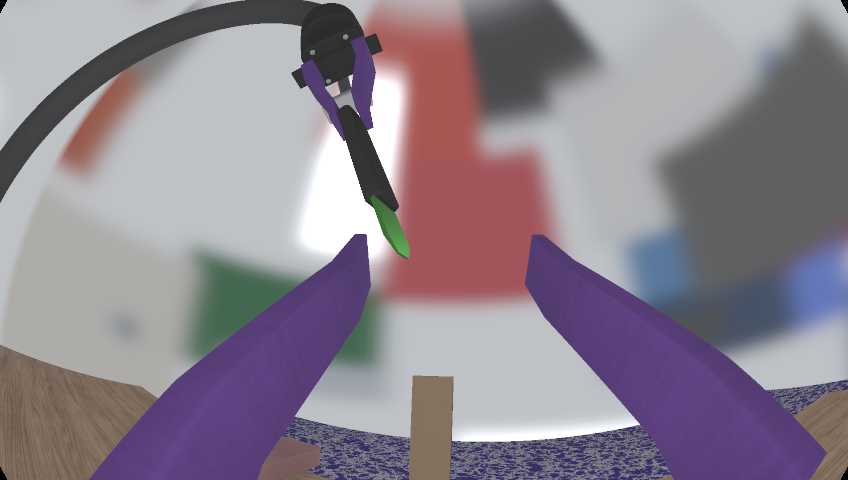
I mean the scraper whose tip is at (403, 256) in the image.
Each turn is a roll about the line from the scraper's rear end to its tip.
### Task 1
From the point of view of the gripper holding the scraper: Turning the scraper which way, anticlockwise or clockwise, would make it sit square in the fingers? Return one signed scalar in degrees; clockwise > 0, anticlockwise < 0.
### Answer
-12
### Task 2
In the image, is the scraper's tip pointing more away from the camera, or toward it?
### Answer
toward
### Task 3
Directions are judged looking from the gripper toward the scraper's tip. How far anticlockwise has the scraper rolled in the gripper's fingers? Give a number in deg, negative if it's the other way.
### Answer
-12
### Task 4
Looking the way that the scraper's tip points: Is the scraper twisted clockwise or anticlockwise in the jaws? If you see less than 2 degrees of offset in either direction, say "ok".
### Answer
clockwise
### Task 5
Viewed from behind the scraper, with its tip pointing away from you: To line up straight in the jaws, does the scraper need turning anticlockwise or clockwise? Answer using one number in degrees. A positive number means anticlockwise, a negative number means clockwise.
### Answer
12
